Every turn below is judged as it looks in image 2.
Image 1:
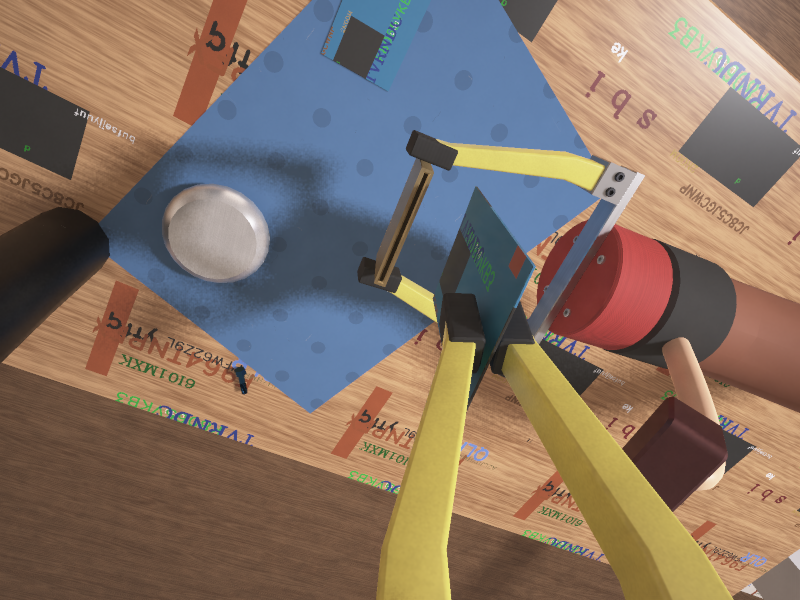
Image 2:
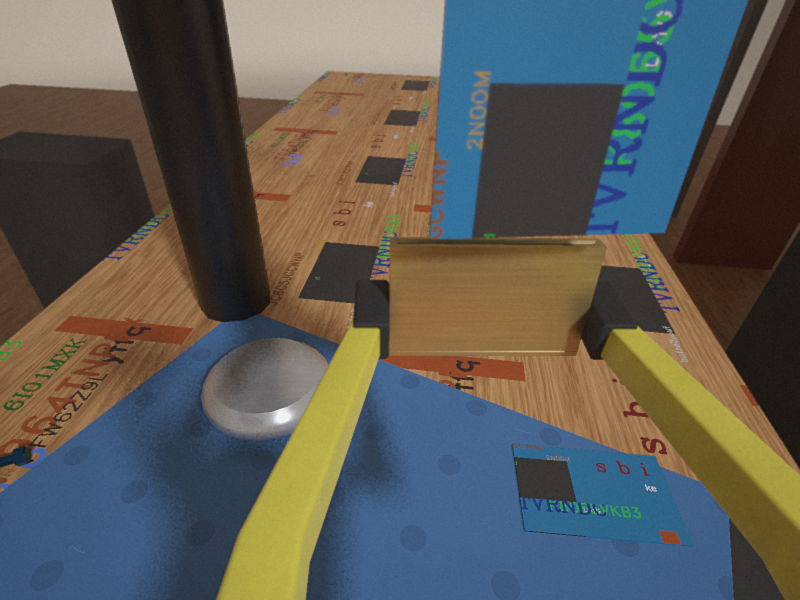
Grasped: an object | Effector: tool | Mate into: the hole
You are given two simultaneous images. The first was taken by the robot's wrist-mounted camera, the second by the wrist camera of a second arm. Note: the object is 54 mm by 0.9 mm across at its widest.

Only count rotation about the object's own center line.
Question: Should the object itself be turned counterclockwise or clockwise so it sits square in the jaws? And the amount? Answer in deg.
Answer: counterclockwise, 14°
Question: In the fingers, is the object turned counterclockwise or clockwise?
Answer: clockwise
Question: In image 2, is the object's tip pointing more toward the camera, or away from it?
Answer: away
